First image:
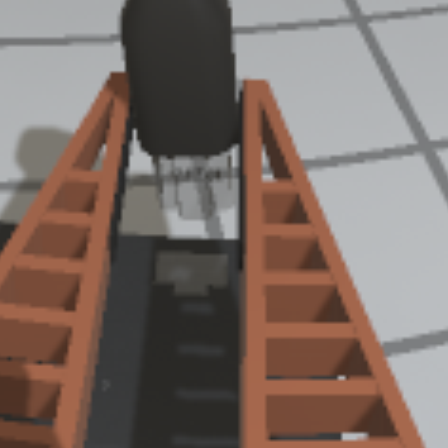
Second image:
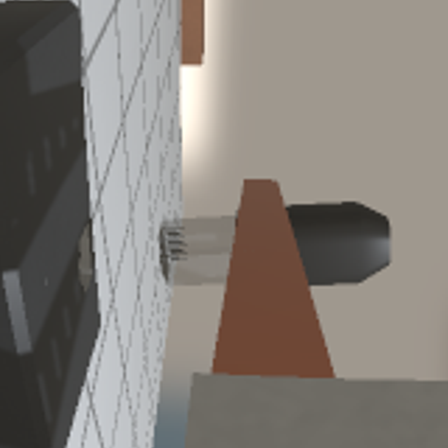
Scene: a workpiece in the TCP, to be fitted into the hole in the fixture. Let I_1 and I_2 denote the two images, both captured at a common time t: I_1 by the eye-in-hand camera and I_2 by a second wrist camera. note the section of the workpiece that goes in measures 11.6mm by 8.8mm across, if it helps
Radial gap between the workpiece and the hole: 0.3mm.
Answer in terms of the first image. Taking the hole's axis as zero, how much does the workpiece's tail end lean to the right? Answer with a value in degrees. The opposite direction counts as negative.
-7
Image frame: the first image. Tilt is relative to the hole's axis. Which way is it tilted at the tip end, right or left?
right
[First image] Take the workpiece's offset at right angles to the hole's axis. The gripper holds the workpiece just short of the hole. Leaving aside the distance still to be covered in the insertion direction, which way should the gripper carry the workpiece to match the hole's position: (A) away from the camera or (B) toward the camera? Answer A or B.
B
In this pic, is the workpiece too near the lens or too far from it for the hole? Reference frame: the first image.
Too far
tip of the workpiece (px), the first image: (197, 197)
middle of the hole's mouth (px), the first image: (191, 268)
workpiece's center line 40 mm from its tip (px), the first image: (173, 5)
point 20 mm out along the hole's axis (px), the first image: (196, 193)
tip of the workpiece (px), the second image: (163, 253)
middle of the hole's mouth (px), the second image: (86, 259)
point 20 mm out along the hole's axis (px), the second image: (186, 263)
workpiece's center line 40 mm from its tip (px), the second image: (365, 242)
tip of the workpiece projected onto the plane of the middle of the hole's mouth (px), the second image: (90, 249)
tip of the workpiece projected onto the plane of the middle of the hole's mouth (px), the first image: (193, 252)
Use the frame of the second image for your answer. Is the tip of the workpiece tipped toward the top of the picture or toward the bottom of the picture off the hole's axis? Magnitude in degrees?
down, 6°
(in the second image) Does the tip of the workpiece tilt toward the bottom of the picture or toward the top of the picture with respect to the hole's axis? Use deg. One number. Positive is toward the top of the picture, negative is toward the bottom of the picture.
-6
